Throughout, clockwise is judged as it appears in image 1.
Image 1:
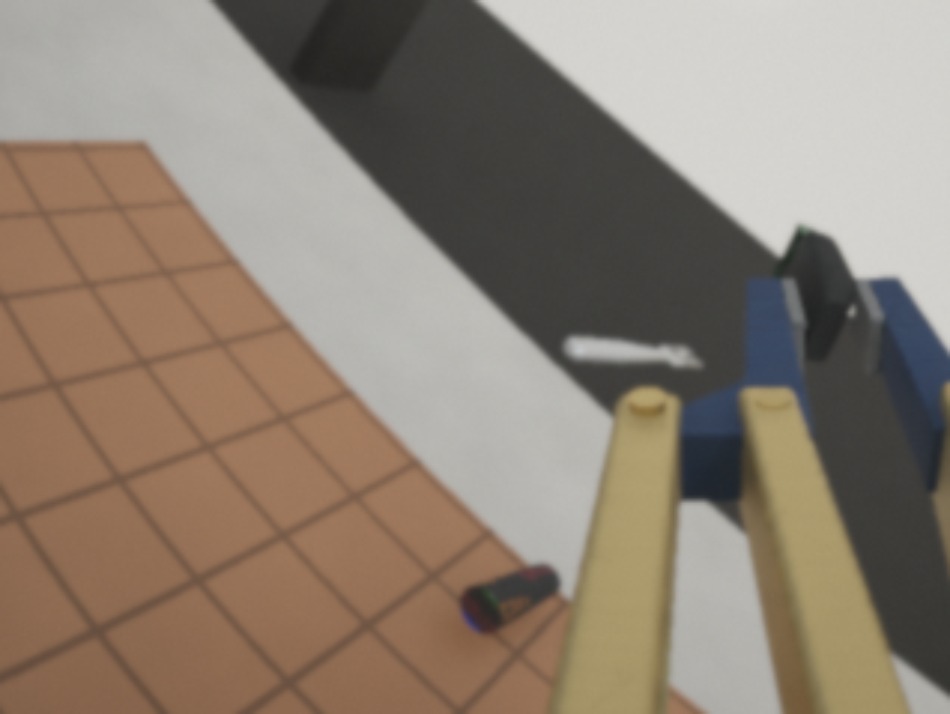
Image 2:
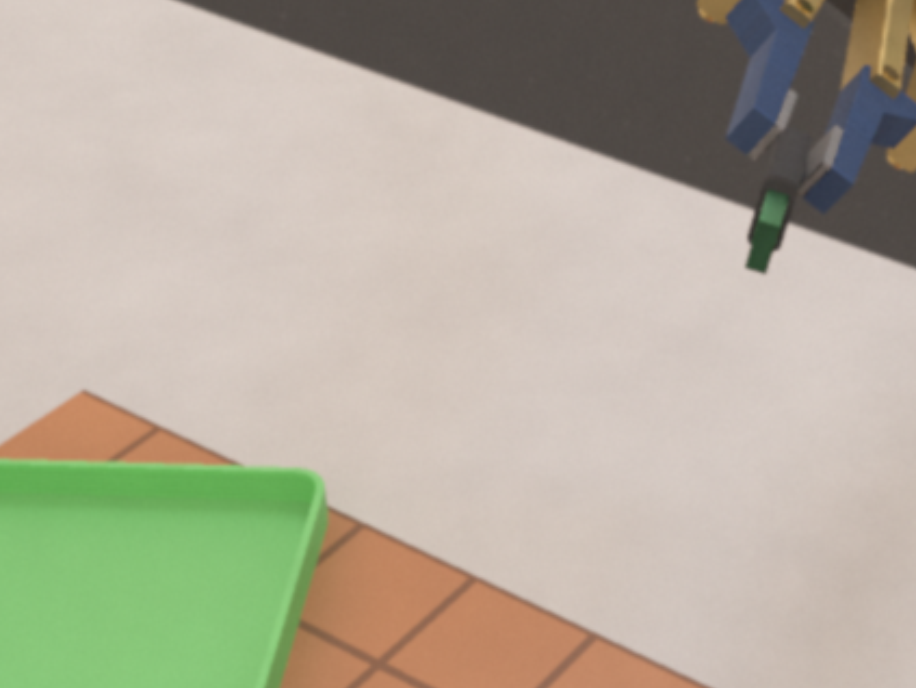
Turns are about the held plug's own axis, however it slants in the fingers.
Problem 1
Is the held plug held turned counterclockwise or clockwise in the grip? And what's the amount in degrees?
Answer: Clockwise, 23°
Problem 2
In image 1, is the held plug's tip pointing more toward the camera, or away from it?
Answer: Away
